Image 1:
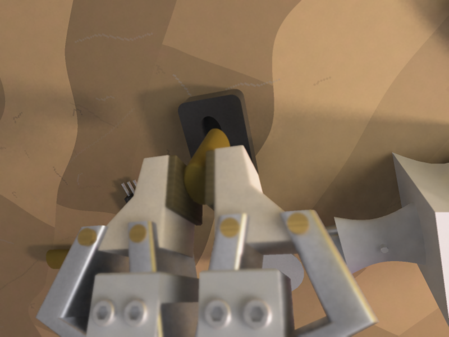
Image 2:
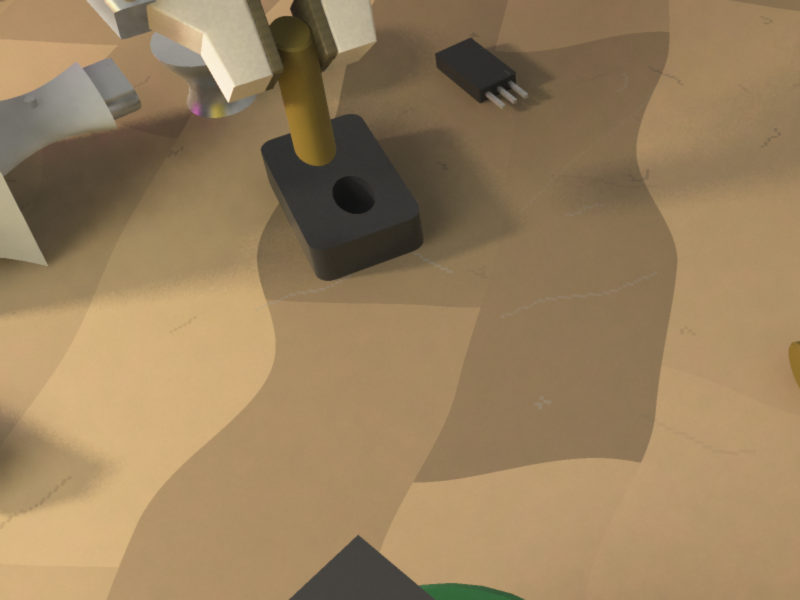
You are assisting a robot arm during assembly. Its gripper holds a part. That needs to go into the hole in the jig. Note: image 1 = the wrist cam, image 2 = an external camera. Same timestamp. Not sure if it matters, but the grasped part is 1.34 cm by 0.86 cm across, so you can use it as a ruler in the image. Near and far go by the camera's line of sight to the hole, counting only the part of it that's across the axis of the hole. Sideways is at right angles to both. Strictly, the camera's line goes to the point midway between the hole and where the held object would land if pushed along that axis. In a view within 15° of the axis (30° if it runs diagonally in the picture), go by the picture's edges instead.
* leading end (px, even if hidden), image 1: (218, 145)
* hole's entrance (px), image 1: (211, 132)
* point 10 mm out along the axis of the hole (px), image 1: (205, 141)
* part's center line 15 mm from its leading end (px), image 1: (209, 163)
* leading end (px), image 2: (315, 149)
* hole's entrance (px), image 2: (353, 194)
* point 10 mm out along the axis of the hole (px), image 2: (347, 160)
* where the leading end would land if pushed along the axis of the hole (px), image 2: (327, 203)
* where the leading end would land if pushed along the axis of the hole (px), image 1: (226, 130)
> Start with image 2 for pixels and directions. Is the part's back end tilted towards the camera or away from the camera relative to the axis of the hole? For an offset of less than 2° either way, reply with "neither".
neither
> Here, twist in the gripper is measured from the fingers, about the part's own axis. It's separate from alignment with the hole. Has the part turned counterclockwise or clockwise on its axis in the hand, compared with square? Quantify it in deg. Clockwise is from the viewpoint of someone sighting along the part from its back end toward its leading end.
0°
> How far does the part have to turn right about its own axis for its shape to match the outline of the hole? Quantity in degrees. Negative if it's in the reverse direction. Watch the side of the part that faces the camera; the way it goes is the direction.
0
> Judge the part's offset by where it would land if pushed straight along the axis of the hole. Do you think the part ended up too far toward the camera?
Yes
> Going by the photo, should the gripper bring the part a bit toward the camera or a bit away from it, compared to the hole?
A bit away from the camera, 1 mm.
